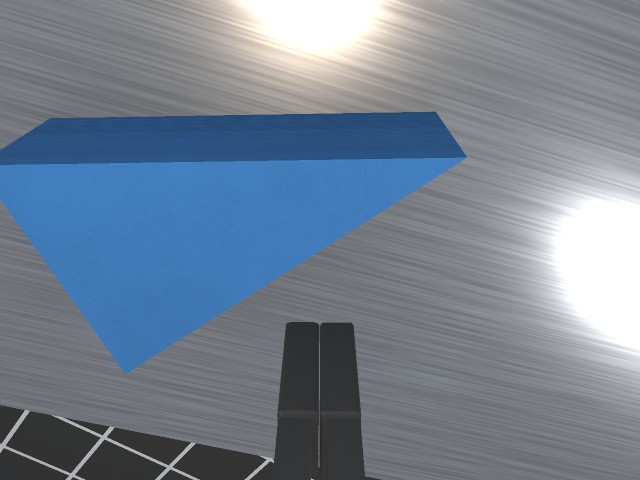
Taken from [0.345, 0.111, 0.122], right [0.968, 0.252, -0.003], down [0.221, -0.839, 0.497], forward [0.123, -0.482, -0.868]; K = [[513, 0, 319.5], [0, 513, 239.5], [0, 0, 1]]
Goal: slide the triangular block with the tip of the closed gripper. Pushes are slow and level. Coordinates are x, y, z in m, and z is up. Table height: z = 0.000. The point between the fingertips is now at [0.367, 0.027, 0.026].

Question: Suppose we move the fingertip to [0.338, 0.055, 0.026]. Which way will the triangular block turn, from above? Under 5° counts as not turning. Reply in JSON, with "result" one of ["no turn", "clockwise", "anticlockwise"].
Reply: {"result": "anticlockwise"}

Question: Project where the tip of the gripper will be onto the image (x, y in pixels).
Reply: [220, 229]

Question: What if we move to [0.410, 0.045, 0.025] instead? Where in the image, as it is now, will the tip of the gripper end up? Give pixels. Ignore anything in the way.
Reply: [511, 329]

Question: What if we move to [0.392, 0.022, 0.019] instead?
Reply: [403, 366]
